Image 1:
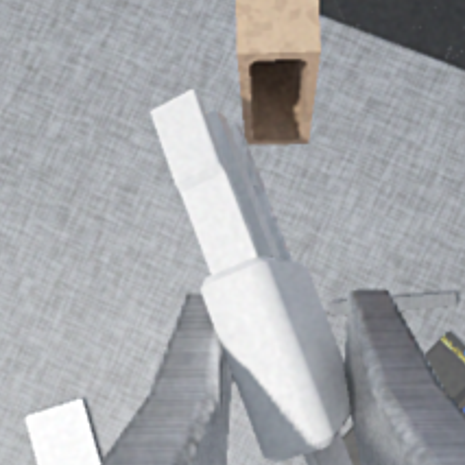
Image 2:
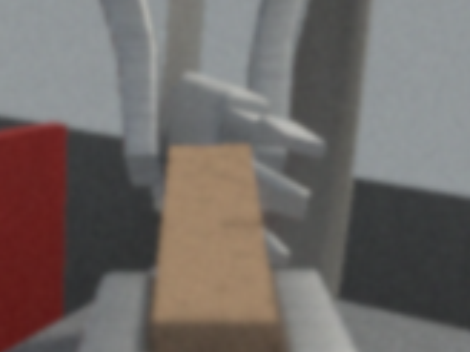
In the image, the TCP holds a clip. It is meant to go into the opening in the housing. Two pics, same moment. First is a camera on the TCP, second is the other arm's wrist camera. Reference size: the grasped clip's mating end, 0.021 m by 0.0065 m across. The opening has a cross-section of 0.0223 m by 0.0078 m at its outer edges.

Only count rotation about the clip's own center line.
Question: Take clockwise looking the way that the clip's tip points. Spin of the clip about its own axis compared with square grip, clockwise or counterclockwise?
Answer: Counterclockwise

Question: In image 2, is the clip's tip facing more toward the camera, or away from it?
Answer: Toward
